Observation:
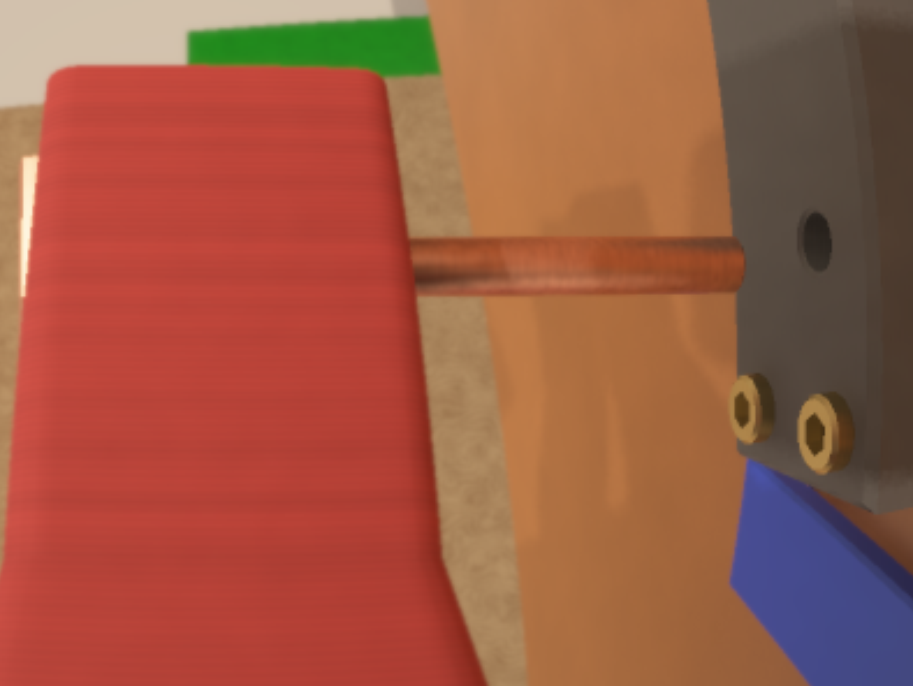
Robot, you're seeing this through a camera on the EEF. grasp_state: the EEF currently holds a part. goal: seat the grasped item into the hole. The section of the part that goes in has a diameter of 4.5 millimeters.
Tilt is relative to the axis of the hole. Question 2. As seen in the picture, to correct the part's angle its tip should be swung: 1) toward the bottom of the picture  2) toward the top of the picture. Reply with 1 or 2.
2
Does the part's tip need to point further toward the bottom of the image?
No
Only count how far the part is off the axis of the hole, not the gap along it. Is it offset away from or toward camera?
Away
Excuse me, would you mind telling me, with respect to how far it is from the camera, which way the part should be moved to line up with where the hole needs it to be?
Nearer the camera
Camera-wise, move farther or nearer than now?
Nearer
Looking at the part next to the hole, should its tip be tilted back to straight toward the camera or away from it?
Its tip should be tilted back away from the camera.
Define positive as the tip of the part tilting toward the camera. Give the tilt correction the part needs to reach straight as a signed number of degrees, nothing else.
-2
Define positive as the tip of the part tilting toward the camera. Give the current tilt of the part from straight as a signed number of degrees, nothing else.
2
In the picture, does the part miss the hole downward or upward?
It misses downward in the picture.
